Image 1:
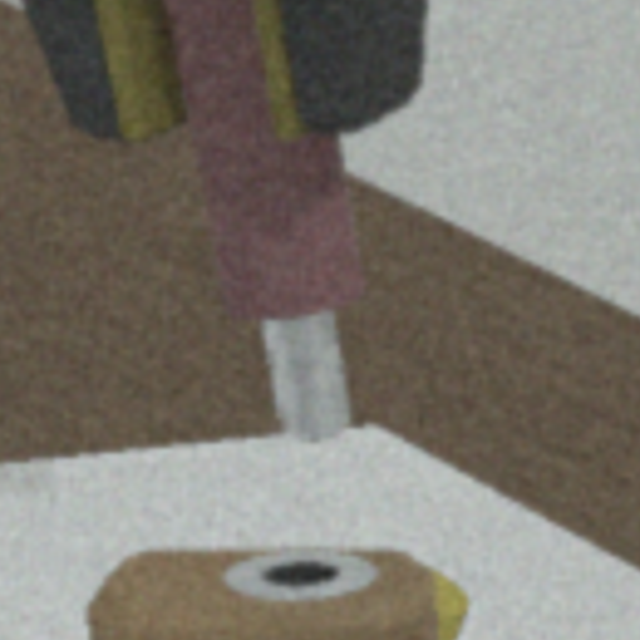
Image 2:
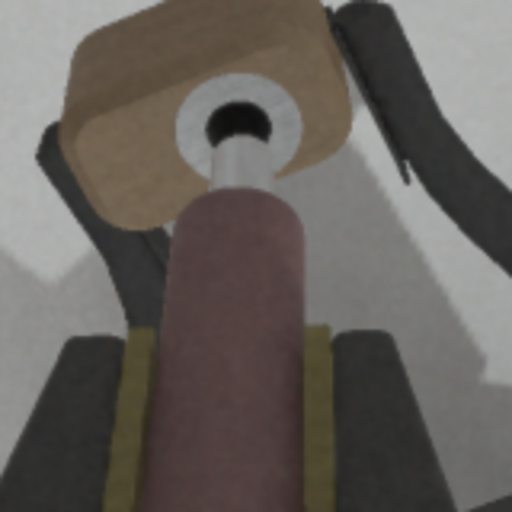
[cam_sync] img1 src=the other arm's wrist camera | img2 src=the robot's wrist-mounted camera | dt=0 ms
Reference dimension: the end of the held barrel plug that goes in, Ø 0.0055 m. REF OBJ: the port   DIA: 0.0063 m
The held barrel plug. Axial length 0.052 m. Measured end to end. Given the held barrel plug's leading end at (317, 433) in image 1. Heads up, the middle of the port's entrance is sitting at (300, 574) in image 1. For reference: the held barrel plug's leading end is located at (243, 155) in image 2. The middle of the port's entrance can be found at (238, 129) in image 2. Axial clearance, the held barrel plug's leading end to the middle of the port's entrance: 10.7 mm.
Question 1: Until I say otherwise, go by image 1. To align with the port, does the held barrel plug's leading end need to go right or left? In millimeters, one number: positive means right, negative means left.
-1.9
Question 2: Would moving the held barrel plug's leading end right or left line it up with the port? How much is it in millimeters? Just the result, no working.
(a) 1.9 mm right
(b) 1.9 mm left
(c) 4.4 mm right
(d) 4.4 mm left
b
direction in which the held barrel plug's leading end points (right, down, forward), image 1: [0.10, 0.88, 0.47]
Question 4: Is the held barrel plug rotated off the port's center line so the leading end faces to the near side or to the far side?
far side
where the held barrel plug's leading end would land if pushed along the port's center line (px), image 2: (240, 96)
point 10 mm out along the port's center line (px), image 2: (241, 185)
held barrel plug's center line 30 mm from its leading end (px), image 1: (250, 42)
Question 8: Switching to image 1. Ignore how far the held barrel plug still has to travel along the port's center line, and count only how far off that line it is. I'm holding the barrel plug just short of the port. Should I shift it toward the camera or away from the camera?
I should shift it toward the camera.
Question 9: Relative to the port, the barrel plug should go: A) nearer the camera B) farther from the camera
A
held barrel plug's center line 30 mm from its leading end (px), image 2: (228, 421)
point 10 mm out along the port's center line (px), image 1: (293, 453)
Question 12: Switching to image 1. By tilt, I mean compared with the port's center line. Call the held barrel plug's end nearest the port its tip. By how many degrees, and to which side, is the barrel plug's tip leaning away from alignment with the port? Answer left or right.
6 degrees, right
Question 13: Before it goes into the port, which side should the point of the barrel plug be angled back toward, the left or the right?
It should be angled back toward the left.
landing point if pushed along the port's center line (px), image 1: (324, 562)
